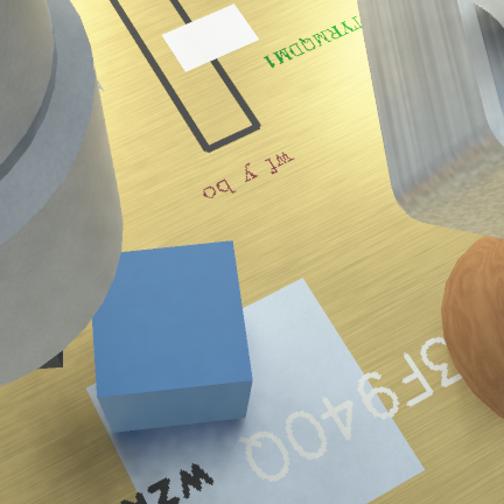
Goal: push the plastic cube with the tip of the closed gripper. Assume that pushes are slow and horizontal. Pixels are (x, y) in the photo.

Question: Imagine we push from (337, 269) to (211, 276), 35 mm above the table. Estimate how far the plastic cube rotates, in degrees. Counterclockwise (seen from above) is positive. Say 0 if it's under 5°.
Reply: 18
